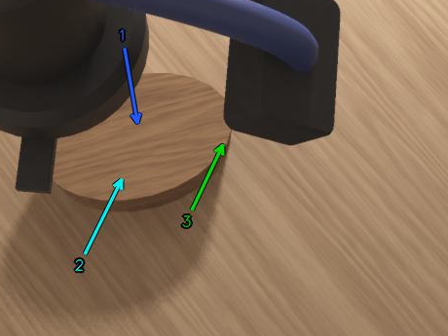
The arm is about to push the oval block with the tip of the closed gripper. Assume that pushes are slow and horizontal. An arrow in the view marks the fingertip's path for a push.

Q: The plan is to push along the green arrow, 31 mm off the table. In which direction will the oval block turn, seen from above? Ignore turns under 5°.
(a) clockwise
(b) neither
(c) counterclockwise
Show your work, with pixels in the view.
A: The push goes from [192, 209] to [222, 145].
In the view, it goes mostly up.
The center of mass is at [139, 144].
The push's line passes right of the center of mass.
Pushing up, right of the center of mass, turns it counterclockwise.
Answer: c
